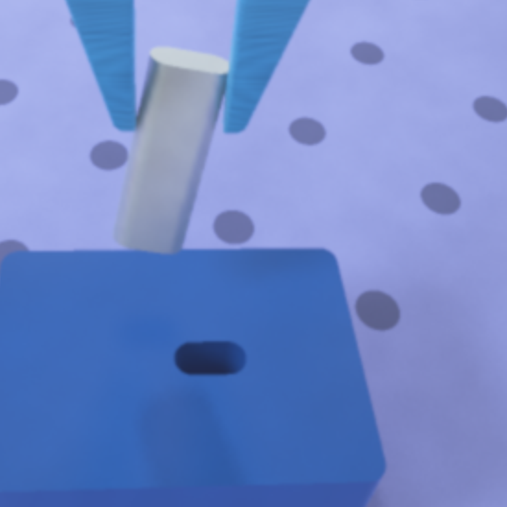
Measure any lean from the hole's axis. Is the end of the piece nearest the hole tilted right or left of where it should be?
left
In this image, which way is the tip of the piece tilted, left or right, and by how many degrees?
Left, 9 degrees
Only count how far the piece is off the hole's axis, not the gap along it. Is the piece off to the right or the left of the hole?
It's off to the left.
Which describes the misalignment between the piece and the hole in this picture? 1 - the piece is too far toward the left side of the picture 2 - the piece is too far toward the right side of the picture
1
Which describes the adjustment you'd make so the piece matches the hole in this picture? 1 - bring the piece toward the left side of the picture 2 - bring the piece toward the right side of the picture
2
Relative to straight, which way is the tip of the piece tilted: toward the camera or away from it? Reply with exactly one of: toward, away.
toward
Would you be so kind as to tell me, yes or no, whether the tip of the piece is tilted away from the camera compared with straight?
No
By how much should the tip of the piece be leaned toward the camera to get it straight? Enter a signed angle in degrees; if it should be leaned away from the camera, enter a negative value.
-13°
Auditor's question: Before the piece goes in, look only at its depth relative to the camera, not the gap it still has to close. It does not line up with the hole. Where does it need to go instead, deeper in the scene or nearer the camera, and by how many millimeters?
Nearer the camera, 18 mm
